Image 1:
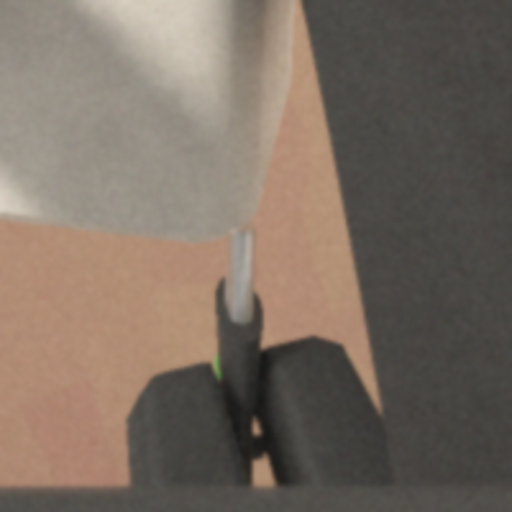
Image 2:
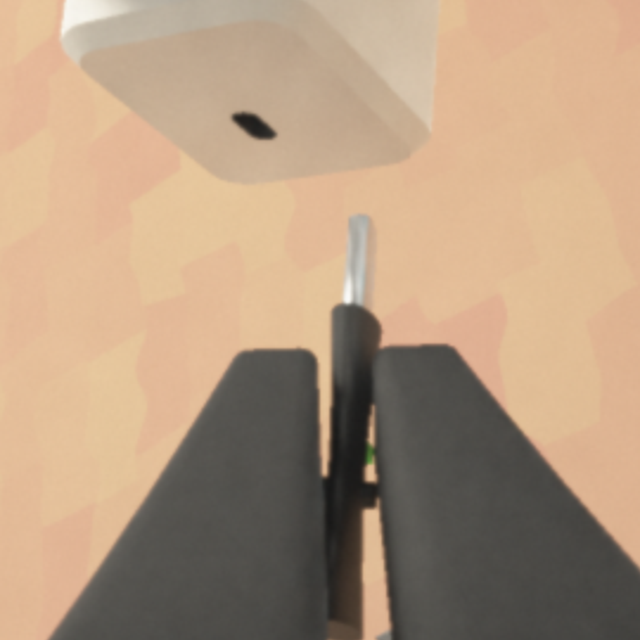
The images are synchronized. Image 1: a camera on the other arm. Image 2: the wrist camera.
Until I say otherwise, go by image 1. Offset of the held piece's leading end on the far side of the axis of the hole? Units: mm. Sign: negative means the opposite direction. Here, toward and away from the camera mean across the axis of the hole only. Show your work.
Image 1: tip at (241, 217), hole at (123, 125)
Image 2: tip at (363, 225), hole at (254, 126)
Let g be the gap along the axis, d the offset away from image 1's camera, and s the offset to the right in image 1
s ≈ 9.8 mm
In image 1 it looks 7.2 mm out along the axis: 0.88 g - 0.48 d + 0.02 s = 7.2
In image 2 it looks 7.0 mm out along the axis: 0.9 g + 0.4 d - 0.17 s = 7.0
Solving: g = 8.9 mm, d = 1.7 mm
Final answer: 1.7

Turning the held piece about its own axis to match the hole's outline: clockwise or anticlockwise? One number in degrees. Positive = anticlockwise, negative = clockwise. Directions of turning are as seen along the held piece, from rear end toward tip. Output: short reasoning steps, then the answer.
Across its tip, its midline runs from (229, 217) to (253, 216)
Matched to the hole, that would run from (229, 215) to (253, 218)
So it's rolled about 17° clockwise
Final answer: 17

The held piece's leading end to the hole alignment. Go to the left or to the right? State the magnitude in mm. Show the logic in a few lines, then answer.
Tip at (241, 217), hole at (123, 125)
Gap along the axis ≈ 9.0 mm
Pushed straight in, it lands at (245, 120)
Its miss has a component of 122.1 px to the right
Scale that way ≈ 12.44 px/mm
Offset = 122.1 / 12.44 = 9.8 mm
Final answer: Left, 9.8 mm

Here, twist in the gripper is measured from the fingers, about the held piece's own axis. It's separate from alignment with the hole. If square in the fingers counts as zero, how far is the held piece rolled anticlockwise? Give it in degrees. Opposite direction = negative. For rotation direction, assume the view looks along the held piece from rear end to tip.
10

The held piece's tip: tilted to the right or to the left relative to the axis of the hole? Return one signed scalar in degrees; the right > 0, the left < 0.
-1

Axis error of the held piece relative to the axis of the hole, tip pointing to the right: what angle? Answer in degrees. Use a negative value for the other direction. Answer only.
-1
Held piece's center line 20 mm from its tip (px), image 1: (236, 420)
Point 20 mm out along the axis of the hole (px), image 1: (119, 337)
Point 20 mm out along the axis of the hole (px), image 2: (232, 349)
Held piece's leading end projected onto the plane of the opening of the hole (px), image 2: (370, 126)
